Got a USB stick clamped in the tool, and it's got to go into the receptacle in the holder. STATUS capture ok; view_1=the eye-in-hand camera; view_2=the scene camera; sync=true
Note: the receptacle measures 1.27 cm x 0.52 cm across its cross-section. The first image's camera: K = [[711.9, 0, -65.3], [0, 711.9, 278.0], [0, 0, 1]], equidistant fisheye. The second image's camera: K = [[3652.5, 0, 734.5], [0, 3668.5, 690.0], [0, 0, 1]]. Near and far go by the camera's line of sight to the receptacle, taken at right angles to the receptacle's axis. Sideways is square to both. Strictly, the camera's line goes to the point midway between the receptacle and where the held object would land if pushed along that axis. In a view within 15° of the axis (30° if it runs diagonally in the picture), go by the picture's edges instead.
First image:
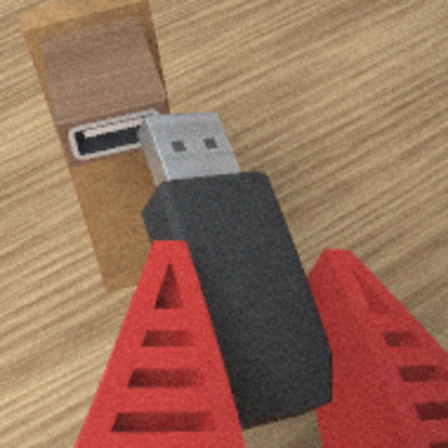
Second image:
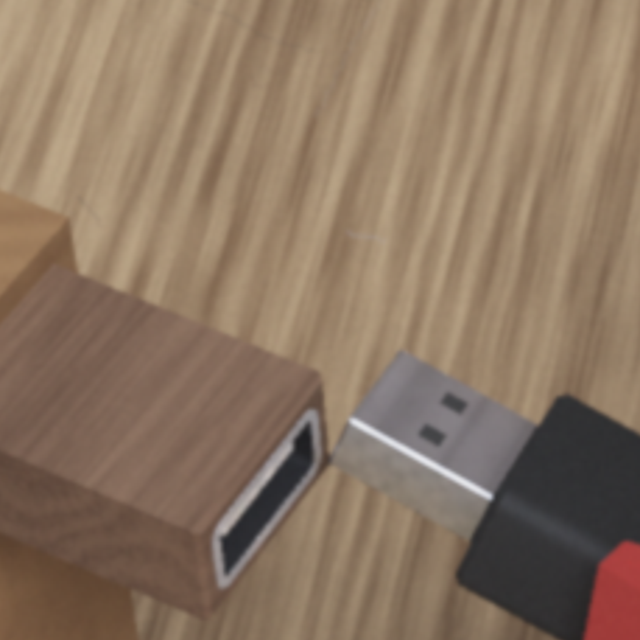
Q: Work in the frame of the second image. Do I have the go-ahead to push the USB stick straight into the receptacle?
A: Not yet. Tilt the USB stick's tail end 6° up in the image and 17° towards the camera, pivoting on its tip. Roll it 22° counterclockwise, as seen from its tail end. Move the USB stick 9.0 mm down in the image and 3.5 mm towards the camera. Then guide it straight in.
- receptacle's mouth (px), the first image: (116, 135)
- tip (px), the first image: (176, 121)
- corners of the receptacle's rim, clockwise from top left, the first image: (72, 132), (153, 113), (158, 138), (80, 156)
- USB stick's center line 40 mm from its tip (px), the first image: (266, 382)
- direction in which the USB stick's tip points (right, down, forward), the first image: [-0.17, -0.91, 0.39]
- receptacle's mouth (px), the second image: (267, 498)
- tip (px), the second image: (363, 404)
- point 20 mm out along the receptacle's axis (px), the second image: (507, 598)
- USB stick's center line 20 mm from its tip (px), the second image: (601, 536)
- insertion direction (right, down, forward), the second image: [-0.89, -0.37, 0.26]
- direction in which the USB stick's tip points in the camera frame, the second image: [-0.88, -0.48, -0.04]
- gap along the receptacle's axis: 2.8 mm
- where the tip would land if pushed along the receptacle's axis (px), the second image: (331, 391)
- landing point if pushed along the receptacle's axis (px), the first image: (172, 109)
